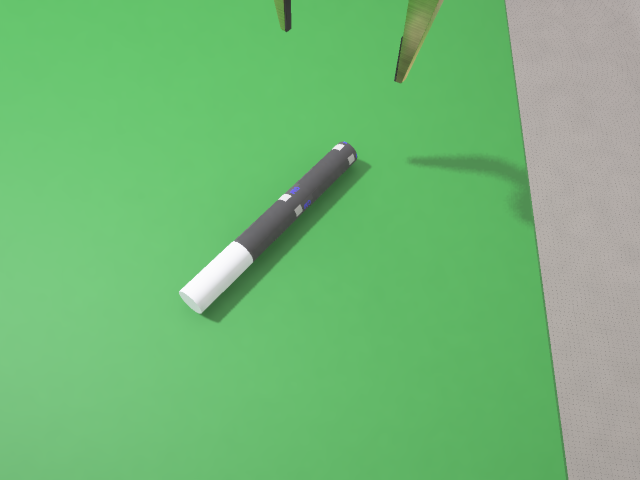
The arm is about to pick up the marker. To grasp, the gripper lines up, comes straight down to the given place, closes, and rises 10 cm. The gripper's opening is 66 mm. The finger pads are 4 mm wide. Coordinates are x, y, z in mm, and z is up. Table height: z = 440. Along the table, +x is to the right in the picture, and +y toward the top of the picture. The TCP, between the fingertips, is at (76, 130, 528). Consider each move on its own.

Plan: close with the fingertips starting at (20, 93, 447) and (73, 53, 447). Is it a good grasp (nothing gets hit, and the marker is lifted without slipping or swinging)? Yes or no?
Yes

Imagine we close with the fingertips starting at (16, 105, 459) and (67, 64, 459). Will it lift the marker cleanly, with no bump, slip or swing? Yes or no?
No

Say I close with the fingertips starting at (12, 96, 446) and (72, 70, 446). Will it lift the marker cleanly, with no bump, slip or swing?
Yes.

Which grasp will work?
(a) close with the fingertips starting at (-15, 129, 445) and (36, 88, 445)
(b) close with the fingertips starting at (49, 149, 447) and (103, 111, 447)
(b)

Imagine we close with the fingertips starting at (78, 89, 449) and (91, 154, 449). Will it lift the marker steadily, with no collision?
No.

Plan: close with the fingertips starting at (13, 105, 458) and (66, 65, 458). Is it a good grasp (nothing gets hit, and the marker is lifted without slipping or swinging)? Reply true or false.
false

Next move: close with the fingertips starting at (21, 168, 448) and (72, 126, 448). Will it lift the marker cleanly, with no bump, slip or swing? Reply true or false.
false

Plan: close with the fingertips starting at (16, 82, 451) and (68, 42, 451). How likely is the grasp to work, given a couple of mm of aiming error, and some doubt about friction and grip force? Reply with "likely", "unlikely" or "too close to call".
too close to call
